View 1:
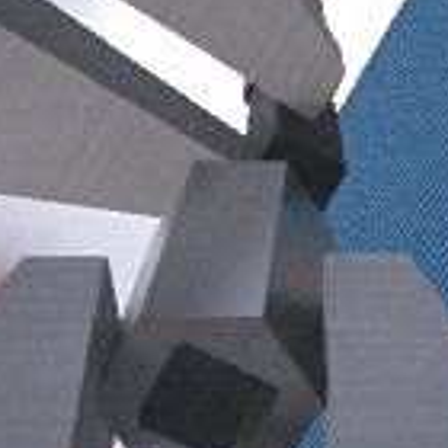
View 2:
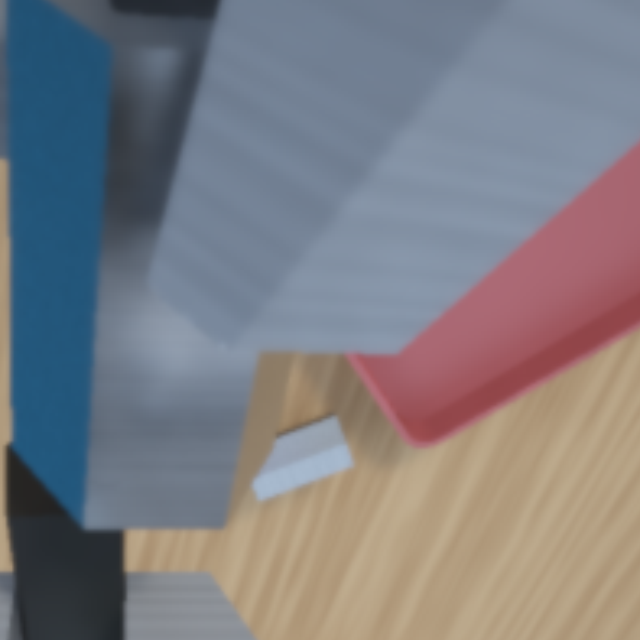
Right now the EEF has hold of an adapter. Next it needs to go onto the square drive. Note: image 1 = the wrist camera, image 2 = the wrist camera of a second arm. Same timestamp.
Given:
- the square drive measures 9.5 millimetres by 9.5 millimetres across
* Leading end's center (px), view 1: [244, 233]
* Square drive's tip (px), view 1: [293, 183]
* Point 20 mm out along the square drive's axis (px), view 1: [296, 252]
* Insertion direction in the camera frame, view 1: [-0.01, -0.43, 0.90]
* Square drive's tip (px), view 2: [62, 475]
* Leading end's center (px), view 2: [143, 450]
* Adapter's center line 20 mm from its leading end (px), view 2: [169, 214]
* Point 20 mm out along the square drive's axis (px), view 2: [44, 254]
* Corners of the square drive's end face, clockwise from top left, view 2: [5, 442], [116, 435], [124, 510], [5, 518]
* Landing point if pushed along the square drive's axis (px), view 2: [144, 493]
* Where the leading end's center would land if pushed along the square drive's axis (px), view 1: [245, 218]
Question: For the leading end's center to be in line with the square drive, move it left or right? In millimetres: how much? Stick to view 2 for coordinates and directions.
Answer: 6.6 mm left
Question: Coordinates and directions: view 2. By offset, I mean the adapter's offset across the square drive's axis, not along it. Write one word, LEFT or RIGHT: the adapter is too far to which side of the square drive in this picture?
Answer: RIGHT
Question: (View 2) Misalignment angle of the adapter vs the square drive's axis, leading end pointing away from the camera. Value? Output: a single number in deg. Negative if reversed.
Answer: 2
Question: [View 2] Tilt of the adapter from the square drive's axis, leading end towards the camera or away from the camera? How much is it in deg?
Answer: 2 degrees away
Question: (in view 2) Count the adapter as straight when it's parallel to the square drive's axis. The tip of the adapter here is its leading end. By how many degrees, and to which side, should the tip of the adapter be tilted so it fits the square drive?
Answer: 5° to the right
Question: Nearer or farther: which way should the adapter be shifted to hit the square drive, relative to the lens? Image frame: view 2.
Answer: Farther
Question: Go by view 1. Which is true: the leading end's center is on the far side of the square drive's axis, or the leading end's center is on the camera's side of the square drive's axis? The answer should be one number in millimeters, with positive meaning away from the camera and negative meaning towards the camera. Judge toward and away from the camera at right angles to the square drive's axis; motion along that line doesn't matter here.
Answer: 4.4
